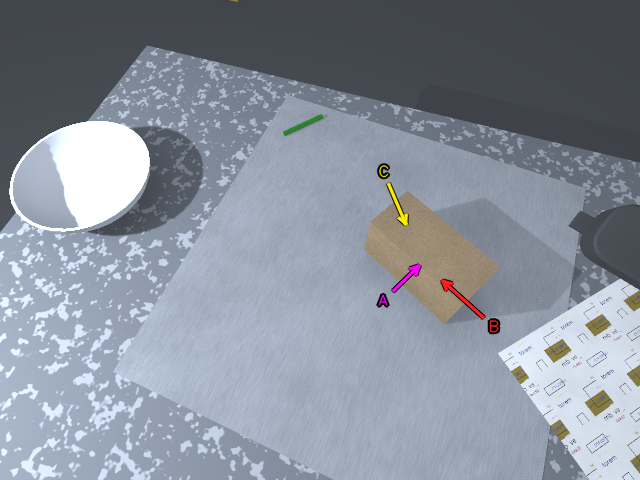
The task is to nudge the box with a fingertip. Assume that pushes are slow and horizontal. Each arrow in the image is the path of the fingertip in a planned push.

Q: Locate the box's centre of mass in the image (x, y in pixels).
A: (425, 257)
